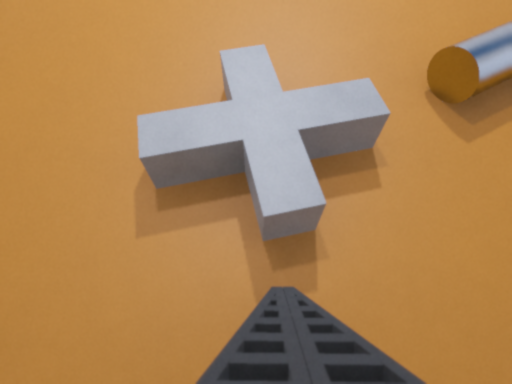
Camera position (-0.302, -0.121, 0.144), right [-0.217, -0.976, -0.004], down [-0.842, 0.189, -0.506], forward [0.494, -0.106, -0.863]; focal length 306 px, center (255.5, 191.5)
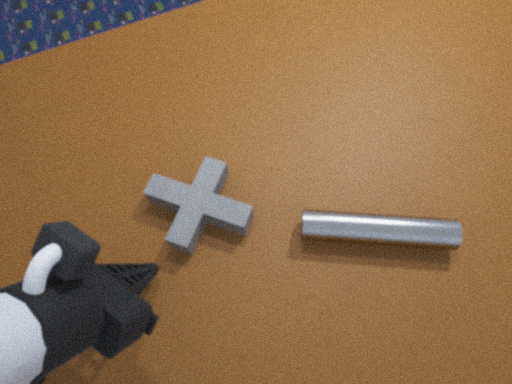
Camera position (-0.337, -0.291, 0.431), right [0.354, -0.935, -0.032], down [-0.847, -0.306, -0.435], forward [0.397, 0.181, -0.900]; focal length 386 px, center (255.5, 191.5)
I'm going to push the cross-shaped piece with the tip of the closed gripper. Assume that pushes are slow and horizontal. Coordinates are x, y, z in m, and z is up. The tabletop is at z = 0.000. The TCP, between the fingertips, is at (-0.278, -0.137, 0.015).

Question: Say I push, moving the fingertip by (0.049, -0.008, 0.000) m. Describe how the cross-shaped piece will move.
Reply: It slides along with almost no turn.

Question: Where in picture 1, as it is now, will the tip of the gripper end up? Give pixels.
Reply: (272, 191)

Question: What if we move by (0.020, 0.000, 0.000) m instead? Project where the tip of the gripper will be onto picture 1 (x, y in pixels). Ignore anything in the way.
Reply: (270, 249)
